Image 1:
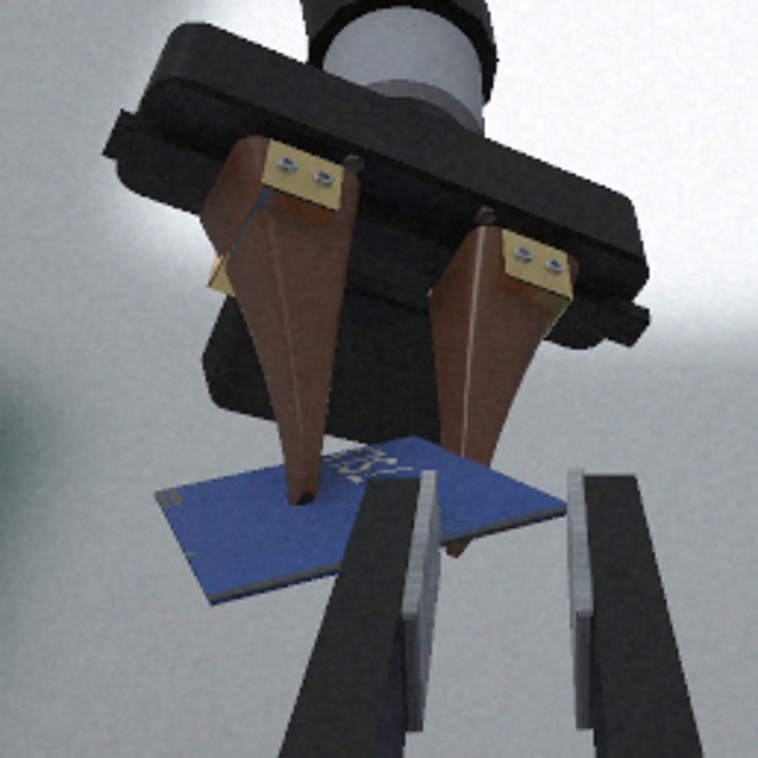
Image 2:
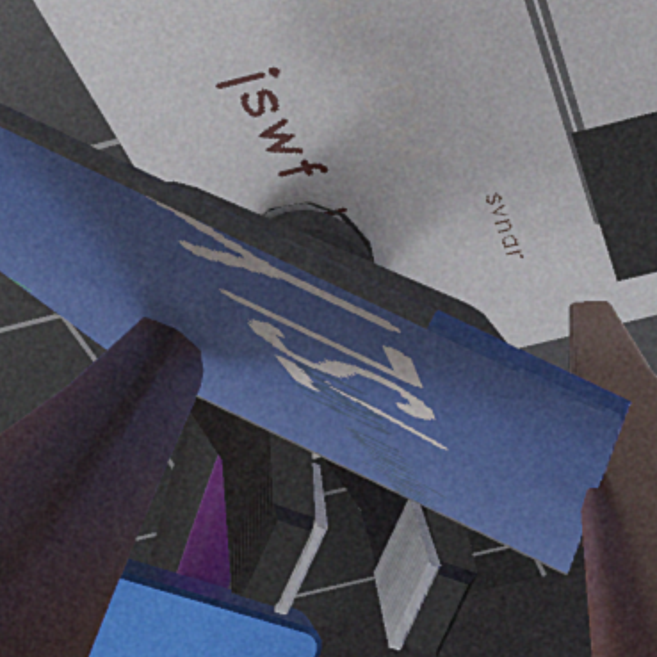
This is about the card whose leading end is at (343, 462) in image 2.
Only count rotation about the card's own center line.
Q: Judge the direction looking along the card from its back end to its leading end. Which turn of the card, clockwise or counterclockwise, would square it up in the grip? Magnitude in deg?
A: 28 deg counterclockwise
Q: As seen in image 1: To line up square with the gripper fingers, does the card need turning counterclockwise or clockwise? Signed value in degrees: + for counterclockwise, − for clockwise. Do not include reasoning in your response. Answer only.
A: -28
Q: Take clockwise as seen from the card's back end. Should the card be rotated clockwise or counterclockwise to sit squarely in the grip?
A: Counterclockwise
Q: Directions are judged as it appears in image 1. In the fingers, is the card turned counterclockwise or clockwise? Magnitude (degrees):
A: 28 deg counterclockwise
